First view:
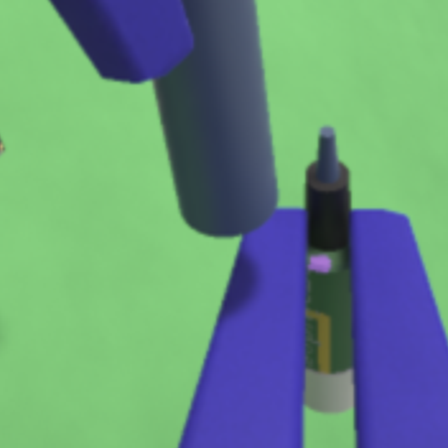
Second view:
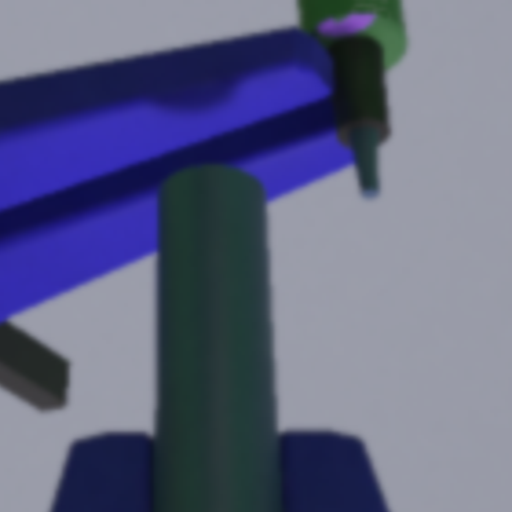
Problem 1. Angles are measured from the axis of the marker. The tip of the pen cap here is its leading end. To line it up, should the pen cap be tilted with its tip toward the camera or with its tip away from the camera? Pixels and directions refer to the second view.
Tilt it 3° with its tip toward the camera.
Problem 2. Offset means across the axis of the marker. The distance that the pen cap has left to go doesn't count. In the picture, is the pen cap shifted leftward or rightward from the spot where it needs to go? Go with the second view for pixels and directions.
It's shifted leftward.
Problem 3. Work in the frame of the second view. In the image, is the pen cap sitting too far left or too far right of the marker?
Left
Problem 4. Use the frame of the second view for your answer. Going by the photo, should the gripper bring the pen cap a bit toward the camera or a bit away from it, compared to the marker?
A bit away from the camera, 4.7 mm.
